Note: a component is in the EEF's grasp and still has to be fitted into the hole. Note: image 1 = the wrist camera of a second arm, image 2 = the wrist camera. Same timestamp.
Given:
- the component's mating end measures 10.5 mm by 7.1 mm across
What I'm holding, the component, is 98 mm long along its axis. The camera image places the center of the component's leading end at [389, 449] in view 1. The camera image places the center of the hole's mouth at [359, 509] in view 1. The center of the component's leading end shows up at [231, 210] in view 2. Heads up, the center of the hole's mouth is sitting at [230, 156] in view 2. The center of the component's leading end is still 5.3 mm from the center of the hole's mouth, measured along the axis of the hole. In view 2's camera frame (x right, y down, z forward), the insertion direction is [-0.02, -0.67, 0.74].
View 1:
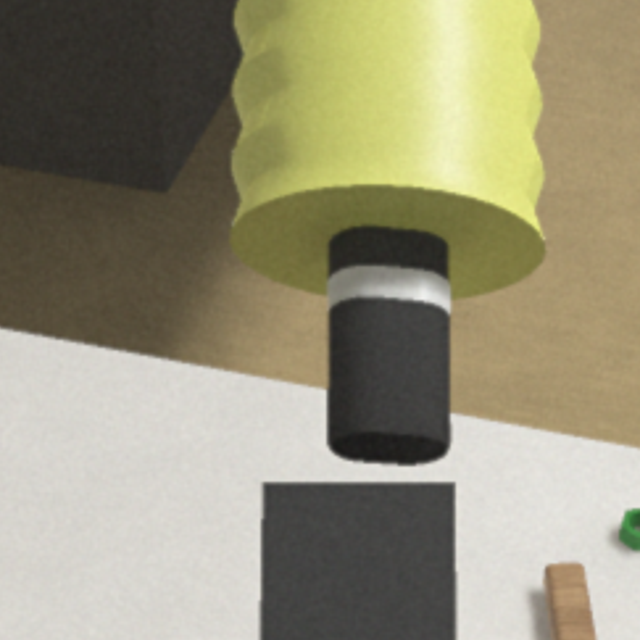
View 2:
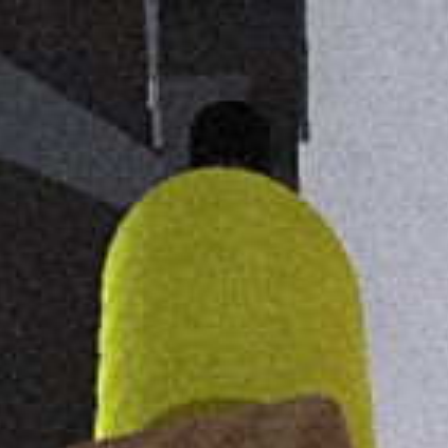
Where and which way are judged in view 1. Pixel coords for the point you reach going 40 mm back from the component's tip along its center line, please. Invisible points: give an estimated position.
[388, 29]
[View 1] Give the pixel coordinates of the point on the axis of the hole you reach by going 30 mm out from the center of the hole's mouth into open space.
[359, 184]
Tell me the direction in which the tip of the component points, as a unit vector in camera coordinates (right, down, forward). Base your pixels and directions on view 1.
[0.00, 0.96, -0.28]
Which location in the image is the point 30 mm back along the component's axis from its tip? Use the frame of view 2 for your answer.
[236, 392]
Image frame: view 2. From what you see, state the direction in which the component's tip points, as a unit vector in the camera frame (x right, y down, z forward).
[-0.02, -0.67, 0.74]
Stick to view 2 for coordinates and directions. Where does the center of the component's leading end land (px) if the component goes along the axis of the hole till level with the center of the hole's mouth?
[230, 182]
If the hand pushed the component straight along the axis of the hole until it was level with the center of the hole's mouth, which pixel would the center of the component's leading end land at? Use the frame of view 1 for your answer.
[389, 508]
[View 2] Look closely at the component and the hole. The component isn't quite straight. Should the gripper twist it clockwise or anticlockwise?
clockwise
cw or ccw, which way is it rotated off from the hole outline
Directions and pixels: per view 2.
ccw
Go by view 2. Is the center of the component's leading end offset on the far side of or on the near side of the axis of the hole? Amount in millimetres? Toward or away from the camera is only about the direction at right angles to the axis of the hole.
Far side, 2 mm
